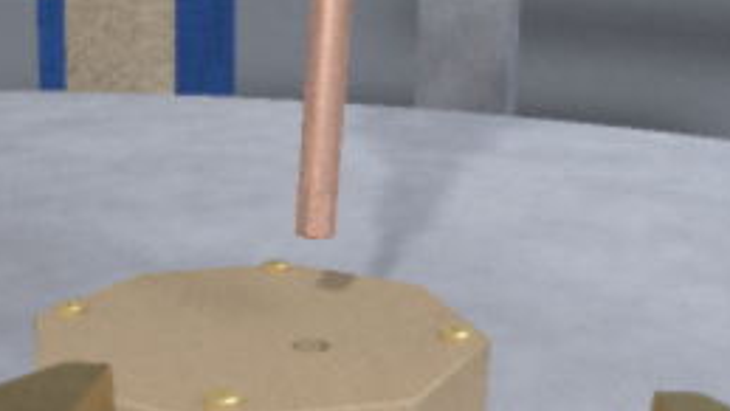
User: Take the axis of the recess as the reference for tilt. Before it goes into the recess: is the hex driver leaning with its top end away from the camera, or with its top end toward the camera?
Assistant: away
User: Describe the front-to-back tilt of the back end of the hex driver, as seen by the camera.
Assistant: Leaning away from the camera
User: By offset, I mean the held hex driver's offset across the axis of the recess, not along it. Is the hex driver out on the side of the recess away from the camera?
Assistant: Yes
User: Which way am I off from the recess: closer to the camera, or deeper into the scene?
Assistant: Deeper into the scene.
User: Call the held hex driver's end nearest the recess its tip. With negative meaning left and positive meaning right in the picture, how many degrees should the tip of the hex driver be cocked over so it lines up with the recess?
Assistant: 3°
